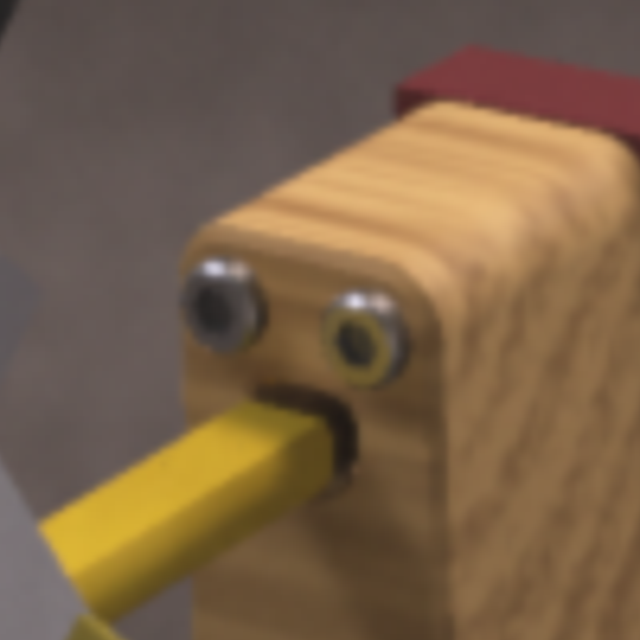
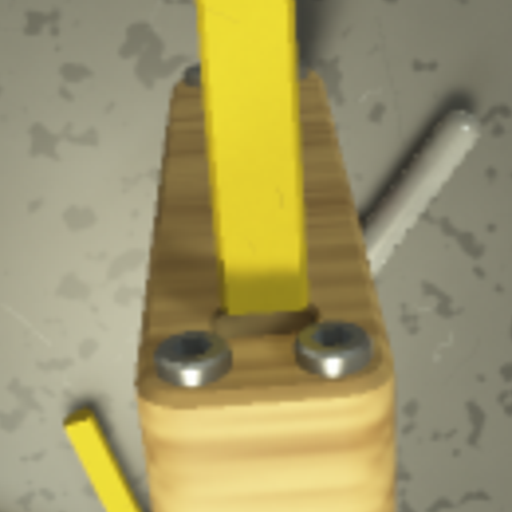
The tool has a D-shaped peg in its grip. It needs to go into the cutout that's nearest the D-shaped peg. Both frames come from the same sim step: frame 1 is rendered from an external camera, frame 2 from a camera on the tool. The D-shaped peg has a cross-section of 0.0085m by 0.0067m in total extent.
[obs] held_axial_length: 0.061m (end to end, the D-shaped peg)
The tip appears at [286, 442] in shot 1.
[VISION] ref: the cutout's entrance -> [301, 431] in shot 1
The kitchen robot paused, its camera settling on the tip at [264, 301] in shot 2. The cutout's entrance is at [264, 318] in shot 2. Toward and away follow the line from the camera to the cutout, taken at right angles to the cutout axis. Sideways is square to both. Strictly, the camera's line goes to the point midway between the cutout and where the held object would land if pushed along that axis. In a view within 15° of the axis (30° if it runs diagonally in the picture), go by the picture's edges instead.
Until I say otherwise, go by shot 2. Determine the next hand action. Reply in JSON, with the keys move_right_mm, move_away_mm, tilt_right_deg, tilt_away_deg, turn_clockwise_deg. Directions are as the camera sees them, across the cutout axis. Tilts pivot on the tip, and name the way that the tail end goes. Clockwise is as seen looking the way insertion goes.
{"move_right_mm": -0.1, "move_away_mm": -0.2, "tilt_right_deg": 0, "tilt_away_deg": 0, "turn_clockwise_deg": 0}
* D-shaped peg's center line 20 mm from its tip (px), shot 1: [117, 546]
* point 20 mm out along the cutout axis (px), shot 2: [251, 119]
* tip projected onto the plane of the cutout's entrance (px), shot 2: [265, 317]
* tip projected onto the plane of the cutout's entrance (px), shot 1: [300, 433]

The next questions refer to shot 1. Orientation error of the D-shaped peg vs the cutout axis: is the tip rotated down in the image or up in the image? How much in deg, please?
0 degrees

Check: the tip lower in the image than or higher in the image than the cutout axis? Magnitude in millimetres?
0 mm
